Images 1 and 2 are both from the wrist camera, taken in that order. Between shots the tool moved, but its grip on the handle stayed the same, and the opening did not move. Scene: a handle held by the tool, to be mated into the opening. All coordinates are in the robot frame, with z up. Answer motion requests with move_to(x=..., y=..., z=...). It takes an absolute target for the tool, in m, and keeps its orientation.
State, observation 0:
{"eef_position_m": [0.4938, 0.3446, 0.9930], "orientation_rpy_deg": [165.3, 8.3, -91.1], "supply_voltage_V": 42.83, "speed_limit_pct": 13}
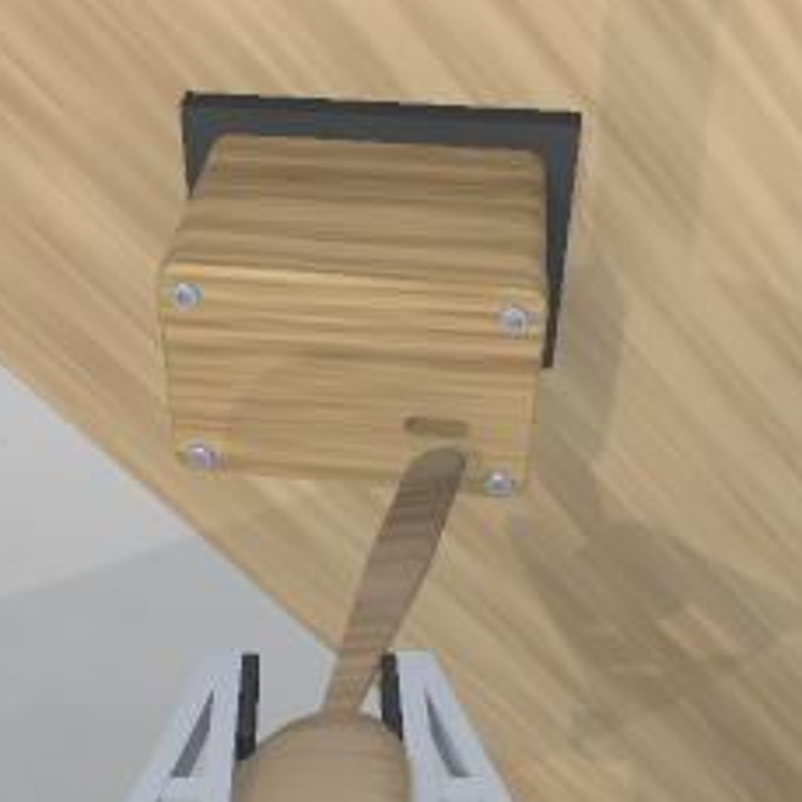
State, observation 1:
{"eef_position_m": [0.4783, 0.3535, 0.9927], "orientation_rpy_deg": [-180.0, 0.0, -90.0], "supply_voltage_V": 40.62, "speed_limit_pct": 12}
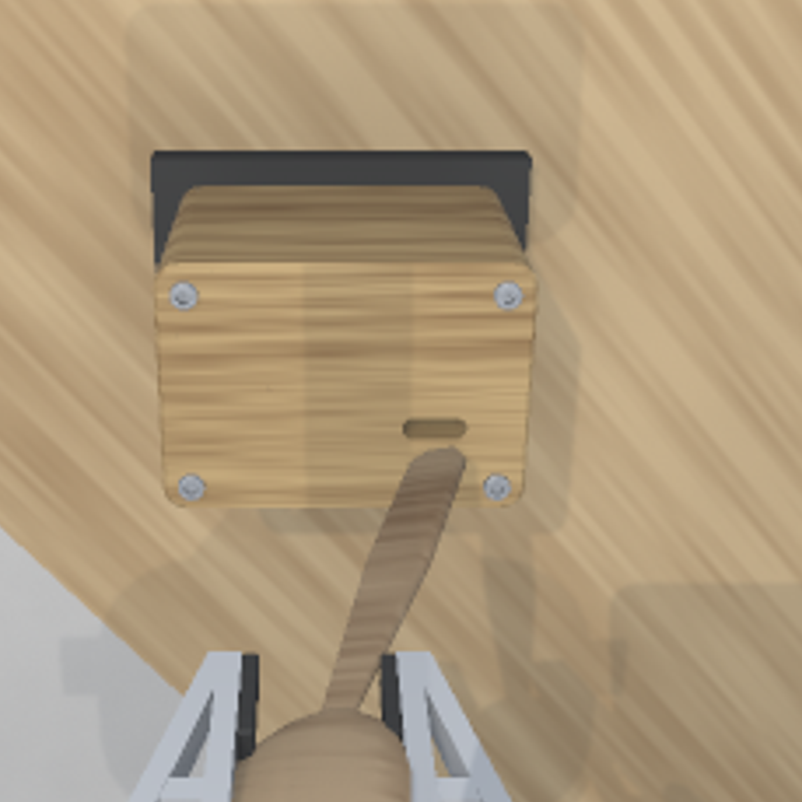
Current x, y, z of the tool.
[0.4783, 0.3535, 0.9927]

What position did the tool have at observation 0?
[0.4938, 0.3446, 0.9930]

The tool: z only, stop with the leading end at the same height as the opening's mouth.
move_to(x=0.4783, y=0.3535, z=0.9896)
